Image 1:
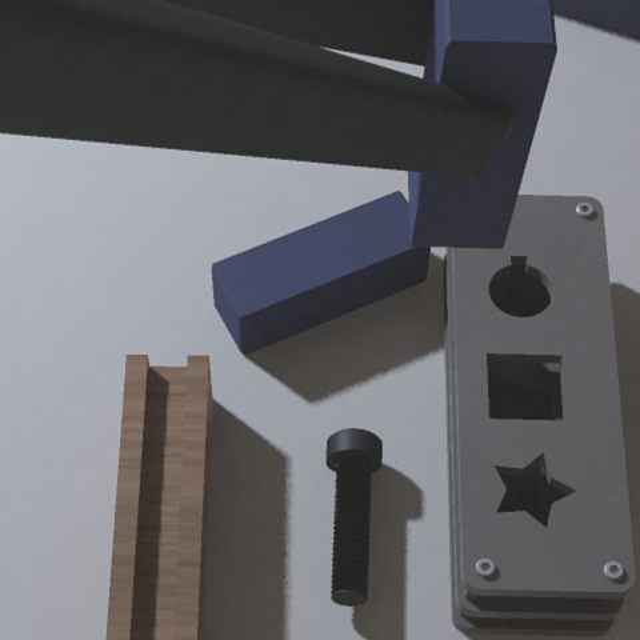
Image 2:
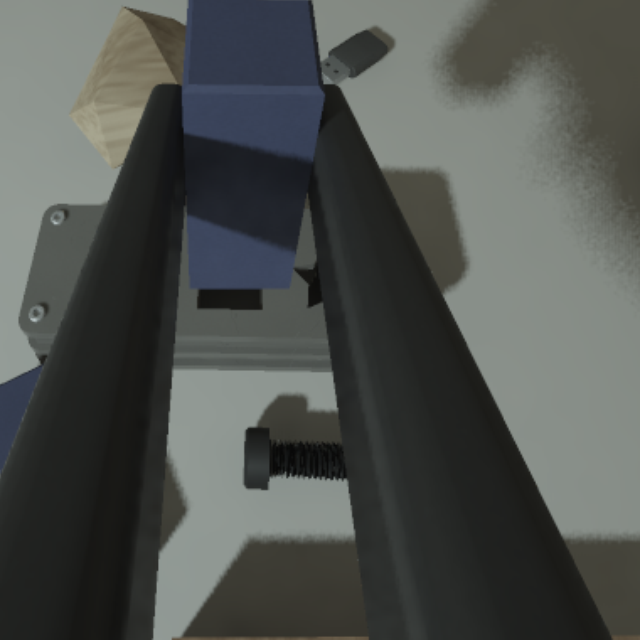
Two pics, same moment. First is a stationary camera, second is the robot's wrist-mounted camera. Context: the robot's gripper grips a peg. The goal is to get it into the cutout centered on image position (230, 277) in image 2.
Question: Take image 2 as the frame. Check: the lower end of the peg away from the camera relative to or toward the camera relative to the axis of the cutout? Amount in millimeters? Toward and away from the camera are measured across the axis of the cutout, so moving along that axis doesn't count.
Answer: Toward, 27 mm

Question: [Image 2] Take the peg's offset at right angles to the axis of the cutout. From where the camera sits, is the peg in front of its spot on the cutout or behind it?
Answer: in front

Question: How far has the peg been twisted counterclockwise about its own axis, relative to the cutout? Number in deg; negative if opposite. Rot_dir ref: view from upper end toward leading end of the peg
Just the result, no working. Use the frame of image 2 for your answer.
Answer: 1

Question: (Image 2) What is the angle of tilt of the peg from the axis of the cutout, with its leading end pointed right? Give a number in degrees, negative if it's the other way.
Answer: -1

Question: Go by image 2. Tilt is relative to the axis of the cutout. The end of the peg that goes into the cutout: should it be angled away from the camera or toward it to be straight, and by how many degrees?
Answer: Away from the camera, 2°

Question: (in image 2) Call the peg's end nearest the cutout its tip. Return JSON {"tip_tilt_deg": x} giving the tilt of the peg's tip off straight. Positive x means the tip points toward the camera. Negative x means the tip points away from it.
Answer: {"tip_tilt_deg": 2}
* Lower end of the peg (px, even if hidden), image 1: (454, 212)
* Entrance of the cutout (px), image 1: (526, 386)
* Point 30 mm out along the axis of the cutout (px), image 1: (543, 322)
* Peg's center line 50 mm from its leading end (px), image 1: (489, 48)
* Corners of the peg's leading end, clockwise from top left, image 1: (411, 177), (493, 179), (498, 247), (414, 245)
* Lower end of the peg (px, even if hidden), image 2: (239, 244)
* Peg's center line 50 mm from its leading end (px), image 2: (248, 90)
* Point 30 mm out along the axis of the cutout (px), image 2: (231, 231)
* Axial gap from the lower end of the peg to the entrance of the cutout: 75 mm
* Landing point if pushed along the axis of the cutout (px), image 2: (235, 366)
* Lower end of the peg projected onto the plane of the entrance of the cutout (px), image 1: (425, 390)

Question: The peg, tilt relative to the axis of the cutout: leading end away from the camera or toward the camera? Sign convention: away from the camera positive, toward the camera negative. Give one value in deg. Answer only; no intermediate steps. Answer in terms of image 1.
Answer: 1
